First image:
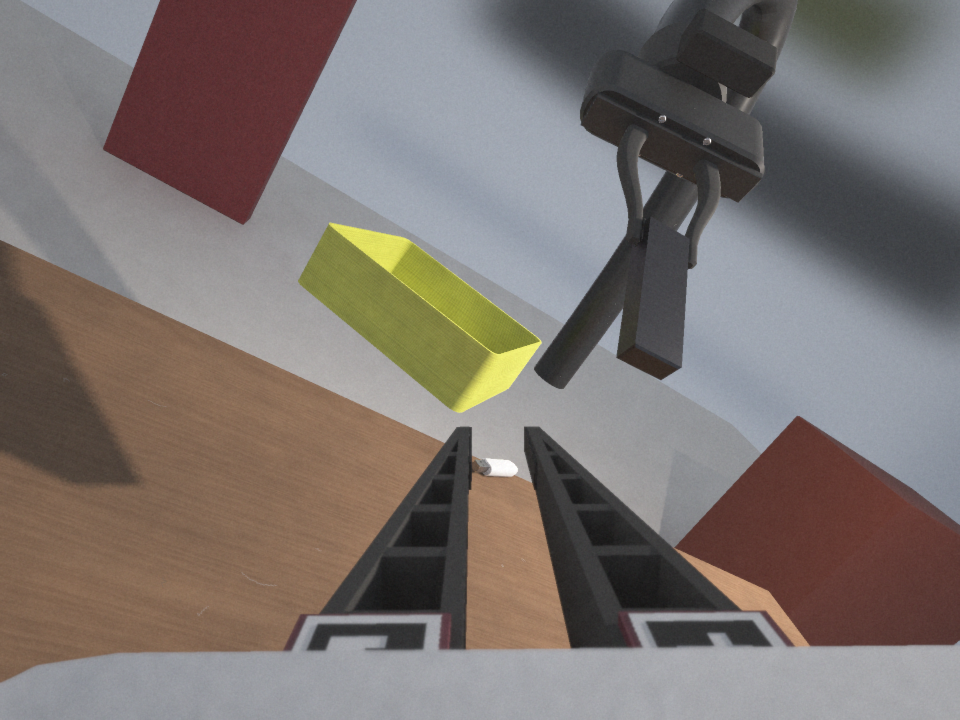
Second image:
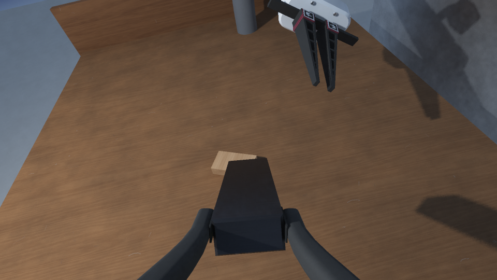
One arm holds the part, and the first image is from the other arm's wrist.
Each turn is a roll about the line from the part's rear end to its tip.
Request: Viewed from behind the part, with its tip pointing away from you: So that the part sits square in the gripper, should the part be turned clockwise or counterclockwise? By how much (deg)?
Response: clockwise, 5°
